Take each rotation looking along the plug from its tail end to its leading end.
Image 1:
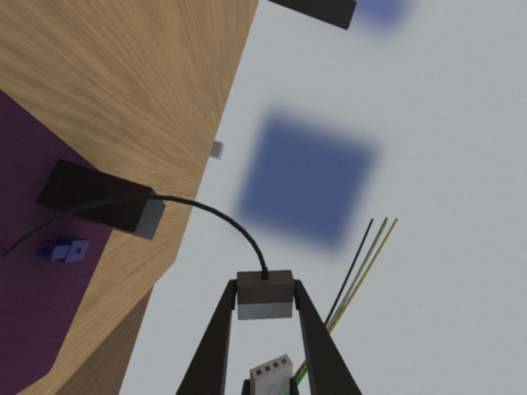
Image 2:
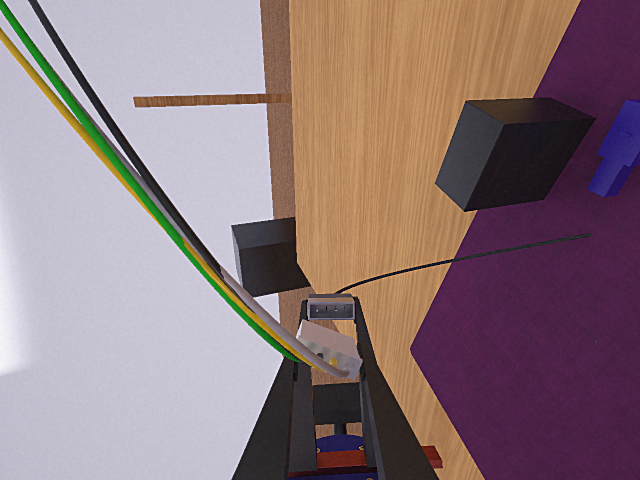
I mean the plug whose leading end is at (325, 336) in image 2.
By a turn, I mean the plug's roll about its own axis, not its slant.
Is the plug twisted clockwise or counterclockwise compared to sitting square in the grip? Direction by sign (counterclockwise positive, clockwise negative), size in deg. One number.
-22
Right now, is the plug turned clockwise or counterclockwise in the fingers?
Clockwise
